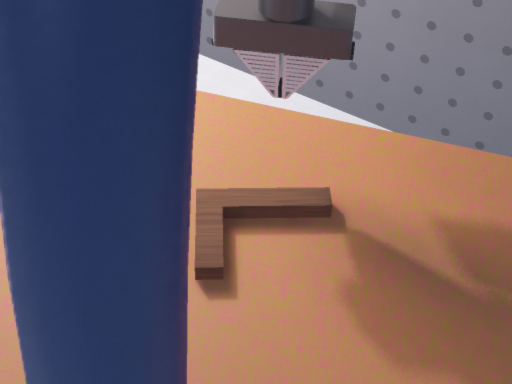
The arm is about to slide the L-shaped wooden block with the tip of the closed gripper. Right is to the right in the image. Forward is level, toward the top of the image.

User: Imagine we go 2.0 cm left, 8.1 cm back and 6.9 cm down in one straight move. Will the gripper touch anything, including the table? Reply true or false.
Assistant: true
